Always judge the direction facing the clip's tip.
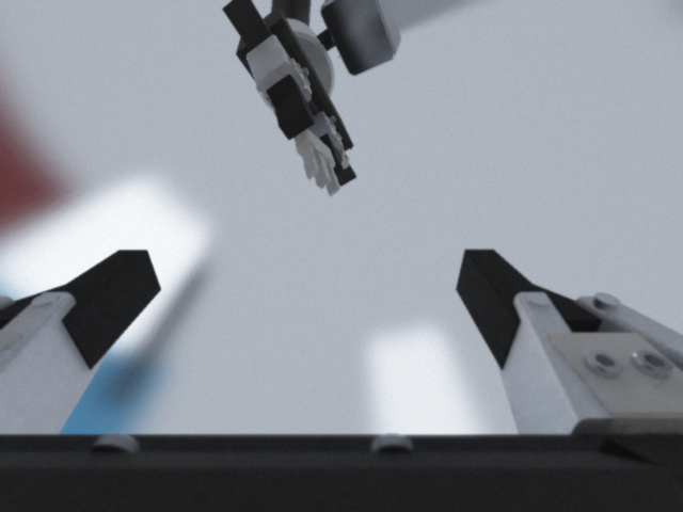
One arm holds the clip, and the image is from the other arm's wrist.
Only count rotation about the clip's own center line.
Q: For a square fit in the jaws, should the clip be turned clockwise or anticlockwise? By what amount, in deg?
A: 14 degrees clockwise
